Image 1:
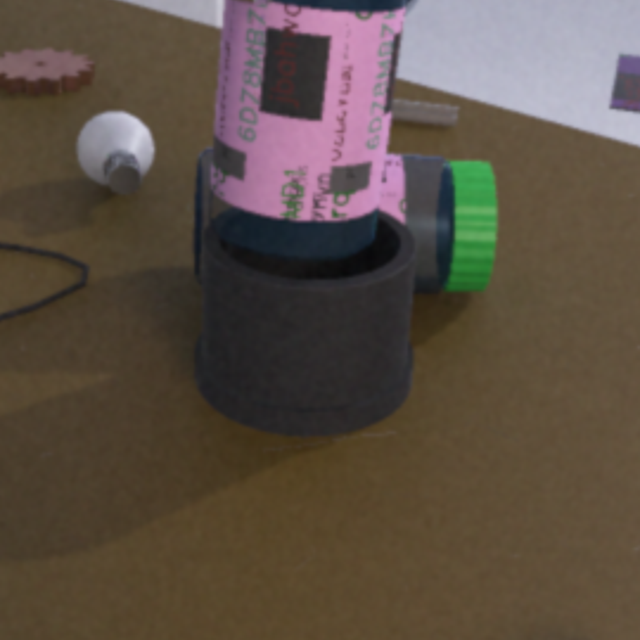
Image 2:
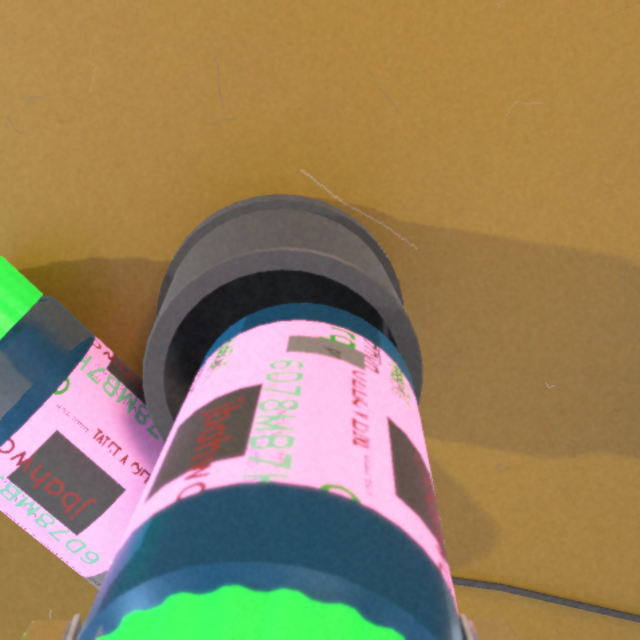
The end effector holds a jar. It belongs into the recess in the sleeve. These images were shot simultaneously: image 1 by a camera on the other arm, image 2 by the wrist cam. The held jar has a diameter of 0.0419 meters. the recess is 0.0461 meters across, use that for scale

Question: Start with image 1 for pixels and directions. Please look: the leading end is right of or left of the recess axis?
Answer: left
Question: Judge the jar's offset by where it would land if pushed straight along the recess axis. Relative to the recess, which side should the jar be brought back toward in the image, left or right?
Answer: Right
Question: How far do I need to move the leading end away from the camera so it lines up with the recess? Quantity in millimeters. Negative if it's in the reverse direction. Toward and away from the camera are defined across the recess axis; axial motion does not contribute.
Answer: 1
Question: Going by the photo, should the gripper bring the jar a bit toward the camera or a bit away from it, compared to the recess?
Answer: A bit away from the camera, 1 mm.
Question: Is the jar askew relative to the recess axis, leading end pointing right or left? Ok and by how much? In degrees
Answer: left, 3.7°
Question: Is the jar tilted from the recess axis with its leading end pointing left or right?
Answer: left
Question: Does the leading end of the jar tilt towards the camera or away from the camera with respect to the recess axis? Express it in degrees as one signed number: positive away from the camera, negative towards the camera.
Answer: -4.3
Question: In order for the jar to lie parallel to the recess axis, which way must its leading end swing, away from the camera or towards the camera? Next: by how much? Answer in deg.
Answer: away, 4.3°
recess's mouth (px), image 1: (310, 237)
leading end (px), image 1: (291, 231)
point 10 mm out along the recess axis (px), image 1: (311, 201)
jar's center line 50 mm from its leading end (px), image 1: (312, 34)
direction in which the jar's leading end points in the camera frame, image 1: [-0.13, 0.92, 0.38]
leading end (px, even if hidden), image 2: (304, 401)
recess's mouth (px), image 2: (282, 383)
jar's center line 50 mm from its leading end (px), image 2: (282, 579)
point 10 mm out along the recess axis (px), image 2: (283, 407)
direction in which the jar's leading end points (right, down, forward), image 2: [0.10, -0.35, 0.93]
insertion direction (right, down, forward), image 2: [0.00, -0.35, 0.94]
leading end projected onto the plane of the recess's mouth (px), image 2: (303, 397)
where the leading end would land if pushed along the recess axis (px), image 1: (290, 238)
